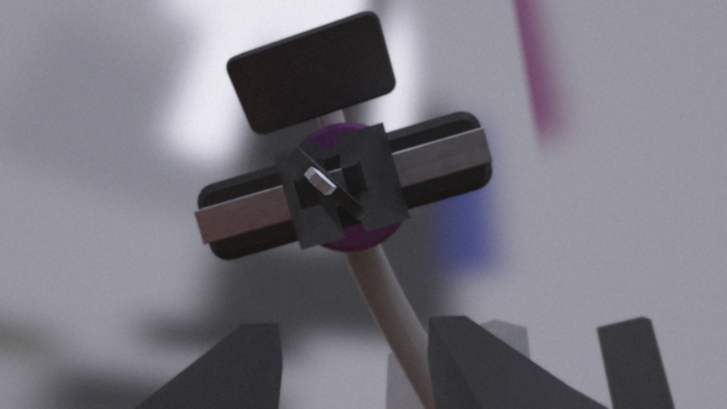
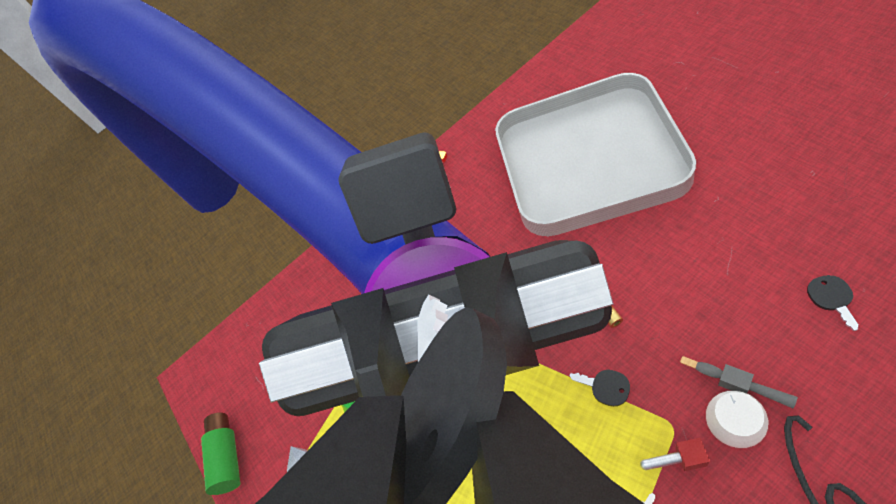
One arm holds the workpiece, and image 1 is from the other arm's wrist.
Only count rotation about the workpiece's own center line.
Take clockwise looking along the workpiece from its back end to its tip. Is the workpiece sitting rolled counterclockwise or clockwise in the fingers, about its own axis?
Clockwise

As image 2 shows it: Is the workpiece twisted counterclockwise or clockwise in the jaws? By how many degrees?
31.3° clockwise

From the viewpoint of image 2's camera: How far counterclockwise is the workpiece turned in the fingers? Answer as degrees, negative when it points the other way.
-31.3

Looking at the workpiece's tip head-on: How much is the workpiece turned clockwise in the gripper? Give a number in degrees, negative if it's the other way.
-31.3
